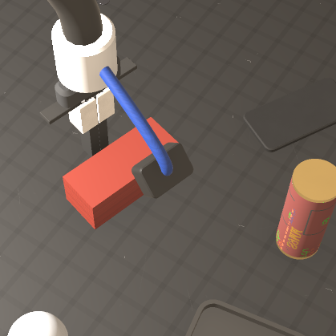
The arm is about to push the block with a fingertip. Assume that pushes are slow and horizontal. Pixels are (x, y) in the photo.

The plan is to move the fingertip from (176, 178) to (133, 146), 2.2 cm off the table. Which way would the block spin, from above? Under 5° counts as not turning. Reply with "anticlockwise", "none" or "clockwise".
anticlockwise

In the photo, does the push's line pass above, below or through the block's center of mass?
Above it

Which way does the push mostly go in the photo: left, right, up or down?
left
